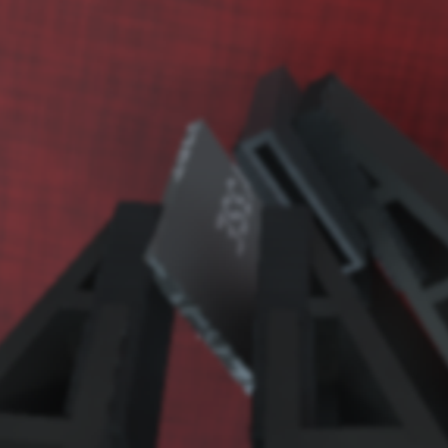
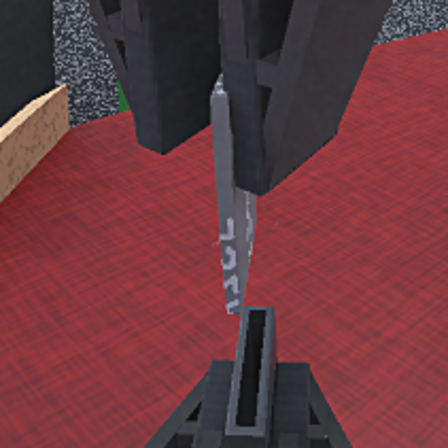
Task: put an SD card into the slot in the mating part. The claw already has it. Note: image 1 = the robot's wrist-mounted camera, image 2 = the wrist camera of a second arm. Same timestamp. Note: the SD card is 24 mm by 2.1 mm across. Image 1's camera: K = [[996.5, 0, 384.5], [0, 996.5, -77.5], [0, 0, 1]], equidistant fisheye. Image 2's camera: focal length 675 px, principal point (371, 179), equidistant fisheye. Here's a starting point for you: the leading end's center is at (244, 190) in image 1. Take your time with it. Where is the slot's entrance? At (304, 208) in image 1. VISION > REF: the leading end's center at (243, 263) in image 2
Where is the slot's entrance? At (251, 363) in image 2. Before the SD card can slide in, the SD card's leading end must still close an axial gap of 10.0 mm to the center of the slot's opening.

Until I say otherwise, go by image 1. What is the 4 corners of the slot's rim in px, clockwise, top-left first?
(251, 148), (267, 140), (354, 263), (338, 270)
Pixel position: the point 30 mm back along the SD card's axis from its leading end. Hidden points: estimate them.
(213, 327)
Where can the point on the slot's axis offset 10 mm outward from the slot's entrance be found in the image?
(299, 245)
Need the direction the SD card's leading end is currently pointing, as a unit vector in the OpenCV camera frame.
[-0.01, -0.27, 0.96]
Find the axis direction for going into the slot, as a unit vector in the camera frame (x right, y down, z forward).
[-0.01, -0.27, 0.96]
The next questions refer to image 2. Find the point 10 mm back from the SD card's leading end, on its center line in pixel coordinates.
(239, 207)
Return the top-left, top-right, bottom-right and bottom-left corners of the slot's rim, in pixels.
(249, 309), (266, 309), (255, 426), (234, 426)
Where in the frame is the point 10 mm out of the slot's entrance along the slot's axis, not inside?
(247, 311)
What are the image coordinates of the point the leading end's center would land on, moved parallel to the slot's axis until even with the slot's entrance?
(246, 313)
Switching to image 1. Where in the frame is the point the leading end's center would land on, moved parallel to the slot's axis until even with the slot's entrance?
(253, 155)
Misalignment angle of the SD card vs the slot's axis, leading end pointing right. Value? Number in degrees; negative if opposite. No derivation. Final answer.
0
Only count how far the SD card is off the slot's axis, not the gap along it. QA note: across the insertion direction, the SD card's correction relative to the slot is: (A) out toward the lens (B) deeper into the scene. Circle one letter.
B
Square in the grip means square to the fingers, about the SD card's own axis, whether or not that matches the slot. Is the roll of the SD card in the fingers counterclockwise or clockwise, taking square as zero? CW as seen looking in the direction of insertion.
Counterclockwise
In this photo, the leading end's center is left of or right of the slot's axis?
Left
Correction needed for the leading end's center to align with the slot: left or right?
Right
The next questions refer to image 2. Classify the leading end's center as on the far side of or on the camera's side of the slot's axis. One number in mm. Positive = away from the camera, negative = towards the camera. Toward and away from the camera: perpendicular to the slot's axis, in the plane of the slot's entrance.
11.4
